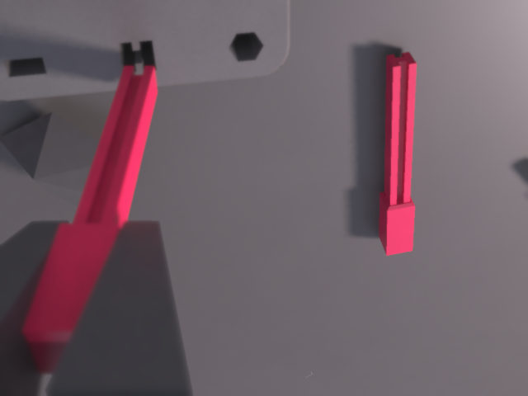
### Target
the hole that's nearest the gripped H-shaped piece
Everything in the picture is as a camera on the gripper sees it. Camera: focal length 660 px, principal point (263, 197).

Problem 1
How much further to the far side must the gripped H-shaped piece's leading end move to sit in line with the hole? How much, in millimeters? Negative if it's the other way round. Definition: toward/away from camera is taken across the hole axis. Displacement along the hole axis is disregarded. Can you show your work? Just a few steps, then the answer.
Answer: Tip at (141, 79), hole at (137, 57)
Gap along the axis ≈ 3.5 mm
Pushed straight in, it lands at (140, 72)
Its miss has a component of 15.1 px to the far side
Scale that way ≈ 3.66 px/mm
Offset = 15.1 / 3.66 = 4.1 mm
=> -4.1
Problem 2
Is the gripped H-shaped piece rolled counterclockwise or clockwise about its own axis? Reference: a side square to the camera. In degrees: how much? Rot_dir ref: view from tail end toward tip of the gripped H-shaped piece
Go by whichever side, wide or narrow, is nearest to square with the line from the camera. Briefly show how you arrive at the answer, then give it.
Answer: Across its tip, its midline runs from (126, 79) to (155, 79)
Square to the camera, that would run from (126, 74) to (155, 83)
So it's rolled about 20° counterclockwise
=> Counterclockwise, 20°
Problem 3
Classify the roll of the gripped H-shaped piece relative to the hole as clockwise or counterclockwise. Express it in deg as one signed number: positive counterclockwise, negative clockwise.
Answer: -1
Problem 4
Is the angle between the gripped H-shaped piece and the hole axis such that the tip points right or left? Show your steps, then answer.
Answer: Tip at (141, 79)
50 mm back along its center line: (102, 217)
If it were straight, that would be at (142, 216)
The difference has a component of 40.9 px left
At about 5.53 px/mm, that's 40.9 / 5.53 = 7.4 mm
Its tail end leans asin(7.4 / 50) = 9° that way, so its tip points right
=> Right
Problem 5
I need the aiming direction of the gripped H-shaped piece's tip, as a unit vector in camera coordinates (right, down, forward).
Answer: [0.00, -0.65, 0.76]
